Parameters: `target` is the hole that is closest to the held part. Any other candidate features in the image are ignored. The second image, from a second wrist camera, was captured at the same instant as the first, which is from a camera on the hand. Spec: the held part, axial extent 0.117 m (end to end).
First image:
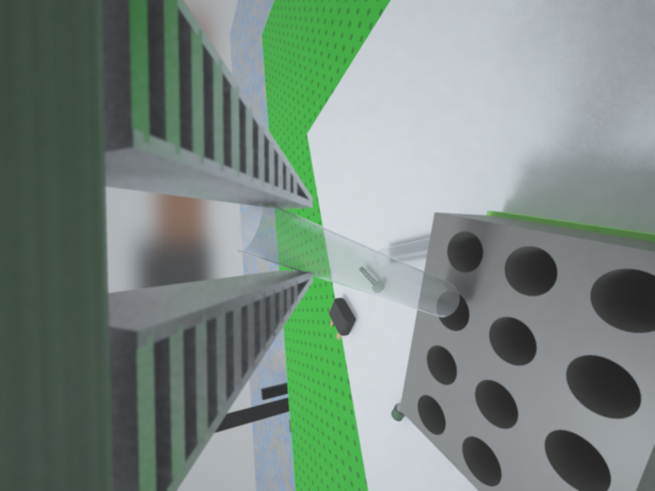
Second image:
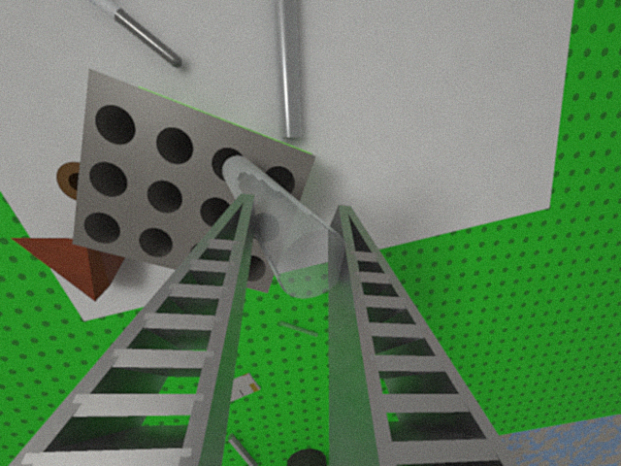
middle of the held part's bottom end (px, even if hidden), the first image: (443, 299)
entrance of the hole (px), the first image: (452, 310)
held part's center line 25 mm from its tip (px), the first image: (415, 288)
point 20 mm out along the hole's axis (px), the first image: (426, 315)
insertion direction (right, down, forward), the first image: [0.88, -0.02, 0.48]
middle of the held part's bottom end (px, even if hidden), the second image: (238, 171)
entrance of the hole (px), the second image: (229, 165)
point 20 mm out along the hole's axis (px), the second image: (221, 166)
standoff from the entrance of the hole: 9.8 mm
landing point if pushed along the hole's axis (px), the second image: (240, 170)
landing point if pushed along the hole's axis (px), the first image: (455, 297)
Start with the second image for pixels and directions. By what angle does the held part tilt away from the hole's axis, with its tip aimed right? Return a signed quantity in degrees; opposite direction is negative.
-18
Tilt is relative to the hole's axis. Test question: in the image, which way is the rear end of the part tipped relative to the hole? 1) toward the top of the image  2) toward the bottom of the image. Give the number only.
2
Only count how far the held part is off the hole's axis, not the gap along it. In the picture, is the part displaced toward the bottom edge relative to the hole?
Yes
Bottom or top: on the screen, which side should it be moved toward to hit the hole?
top
